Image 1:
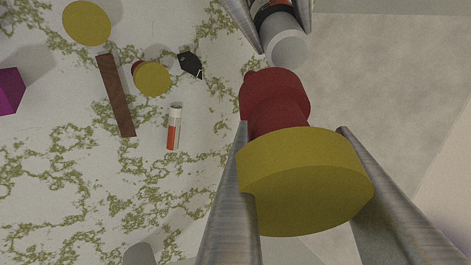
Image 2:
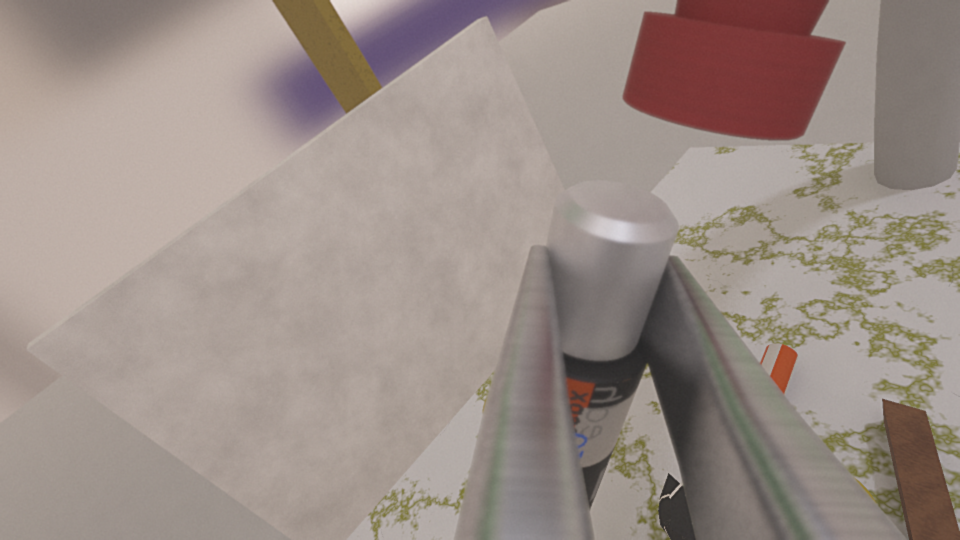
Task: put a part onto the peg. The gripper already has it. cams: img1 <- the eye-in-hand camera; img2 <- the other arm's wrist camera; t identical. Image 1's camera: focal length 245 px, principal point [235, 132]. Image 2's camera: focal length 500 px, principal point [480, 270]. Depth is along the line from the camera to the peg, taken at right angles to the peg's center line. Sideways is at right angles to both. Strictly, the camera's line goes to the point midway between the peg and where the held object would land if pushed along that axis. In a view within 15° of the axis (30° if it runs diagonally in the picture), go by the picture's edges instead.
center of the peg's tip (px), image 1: [289, 54]
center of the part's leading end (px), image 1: [270, 95]
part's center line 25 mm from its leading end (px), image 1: [281, 138]
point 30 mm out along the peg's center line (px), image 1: [308, 93]
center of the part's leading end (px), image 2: [708, 114]
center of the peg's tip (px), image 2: [619, 200]
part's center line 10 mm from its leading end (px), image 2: [732, 45]
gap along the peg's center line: 12.6 mm
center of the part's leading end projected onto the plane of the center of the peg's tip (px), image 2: [682, 188]
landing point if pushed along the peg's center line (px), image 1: [265, 79]
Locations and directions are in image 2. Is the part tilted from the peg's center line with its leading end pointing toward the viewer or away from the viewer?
toward
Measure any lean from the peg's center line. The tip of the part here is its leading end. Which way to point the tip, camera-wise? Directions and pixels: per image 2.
Away from the camera.
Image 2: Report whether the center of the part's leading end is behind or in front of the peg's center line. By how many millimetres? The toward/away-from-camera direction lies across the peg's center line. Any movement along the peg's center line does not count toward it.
12.2 mm behind
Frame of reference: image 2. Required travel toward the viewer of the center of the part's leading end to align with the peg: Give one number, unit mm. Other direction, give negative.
12.2
